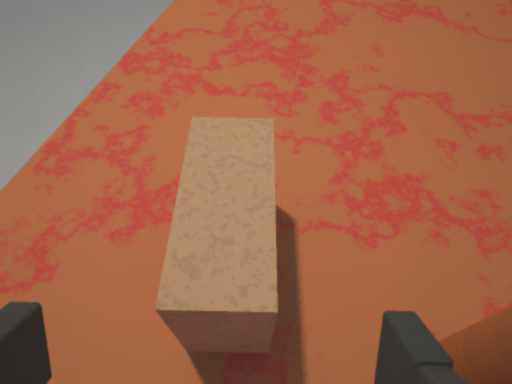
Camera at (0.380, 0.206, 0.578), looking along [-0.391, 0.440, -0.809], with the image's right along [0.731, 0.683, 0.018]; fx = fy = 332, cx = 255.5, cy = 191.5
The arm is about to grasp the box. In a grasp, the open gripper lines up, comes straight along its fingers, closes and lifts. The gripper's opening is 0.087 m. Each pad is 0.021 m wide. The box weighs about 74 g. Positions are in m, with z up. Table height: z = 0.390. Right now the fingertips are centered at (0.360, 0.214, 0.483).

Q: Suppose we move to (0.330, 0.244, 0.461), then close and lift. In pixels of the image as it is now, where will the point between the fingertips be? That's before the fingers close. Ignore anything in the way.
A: (222, 238)

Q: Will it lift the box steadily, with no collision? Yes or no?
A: Yes
